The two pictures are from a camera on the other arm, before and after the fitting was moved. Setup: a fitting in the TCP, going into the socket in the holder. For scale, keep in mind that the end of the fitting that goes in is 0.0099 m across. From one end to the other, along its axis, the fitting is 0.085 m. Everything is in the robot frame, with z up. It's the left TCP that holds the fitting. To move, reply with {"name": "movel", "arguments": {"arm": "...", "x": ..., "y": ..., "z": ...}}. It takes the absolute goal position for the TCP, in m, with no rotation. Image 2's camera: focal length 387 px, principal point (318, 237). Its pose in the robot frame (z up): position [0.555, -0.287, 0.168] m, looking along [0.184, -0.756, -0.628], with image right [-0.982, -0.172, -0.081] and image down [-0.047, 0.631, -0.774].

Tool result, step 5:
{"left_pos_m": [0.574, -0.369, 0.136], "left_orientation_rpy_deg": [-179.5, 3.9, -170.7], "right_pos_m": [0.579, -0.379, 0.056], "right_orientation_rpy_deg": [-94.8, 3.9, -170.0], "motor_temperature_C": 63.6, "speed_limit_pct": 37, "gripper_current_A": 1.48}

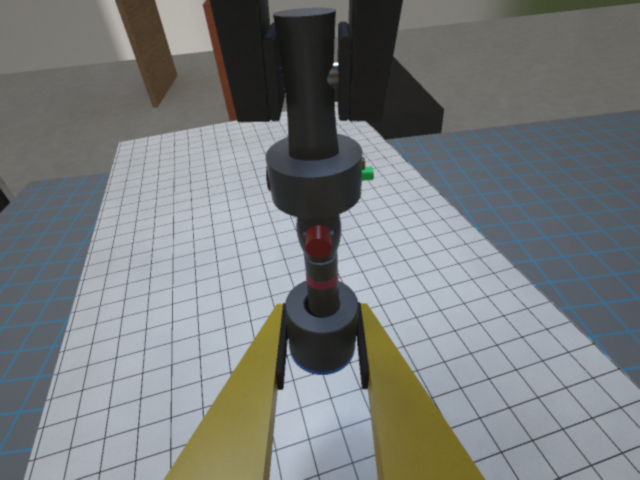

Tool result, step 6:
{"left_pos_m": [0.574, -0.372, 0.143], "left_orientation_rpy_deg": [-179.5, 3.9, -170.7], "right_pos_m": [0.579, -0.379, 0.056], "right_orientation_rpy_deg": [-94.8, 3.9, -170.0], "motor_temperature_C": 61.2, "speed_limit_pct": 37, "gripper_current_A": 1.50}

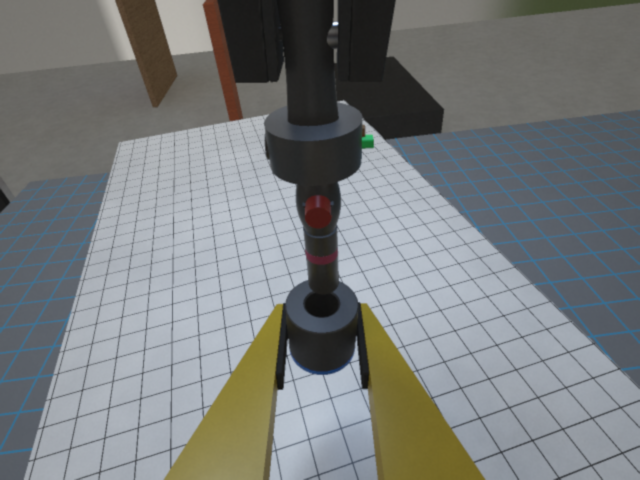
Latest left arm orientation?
[-179.5, 3.9, -170.7]
